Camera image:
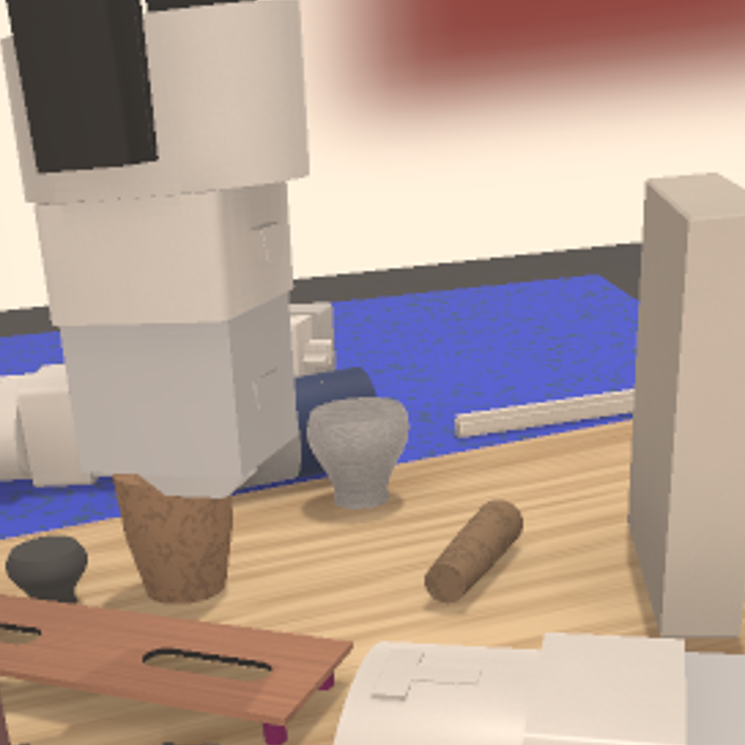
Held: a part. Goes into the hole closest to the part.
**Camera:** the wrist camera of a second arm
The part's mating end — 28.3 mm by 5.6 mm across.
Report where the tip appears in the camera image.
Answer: [196, 494]

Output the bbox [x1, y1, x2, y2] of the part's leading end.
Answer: [164, 491, 228, 498]

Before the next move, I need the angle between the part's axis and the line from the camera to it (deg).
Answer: 72.4°

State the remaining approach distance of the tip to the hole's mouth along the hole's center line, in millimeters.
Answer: 38 mm

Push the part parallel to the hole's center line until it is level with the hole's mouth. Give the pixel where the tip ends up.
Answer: [215, 653]

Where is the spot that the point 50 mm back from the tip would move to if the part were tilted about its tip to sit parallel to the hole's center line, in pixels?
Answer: [166, 249]

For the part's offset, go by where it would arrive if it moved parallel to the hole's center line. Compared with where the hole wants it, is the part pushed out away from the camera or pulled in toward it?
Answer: Pushed out

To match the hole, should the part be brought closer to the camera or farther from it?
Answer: Closer

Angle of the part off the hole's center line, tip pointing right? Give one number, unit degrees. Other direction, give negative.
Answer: -0.6

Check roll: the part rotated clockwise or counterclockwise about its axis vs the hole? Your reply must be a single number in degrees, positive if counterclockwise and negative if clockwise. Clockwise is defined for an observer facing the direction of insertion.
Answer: 4.1

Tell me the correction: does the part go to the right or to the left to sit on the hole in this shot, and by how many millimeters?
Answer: To the left, 2 millimeters

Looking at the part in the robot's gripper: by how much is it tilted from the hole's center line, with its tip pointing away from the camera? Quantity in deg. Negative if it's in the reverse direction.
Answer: -1.1

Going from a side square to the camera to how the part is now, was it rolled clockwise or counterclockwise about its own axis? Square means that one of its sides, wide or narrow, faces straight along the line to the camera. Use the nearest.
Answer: Clockwise
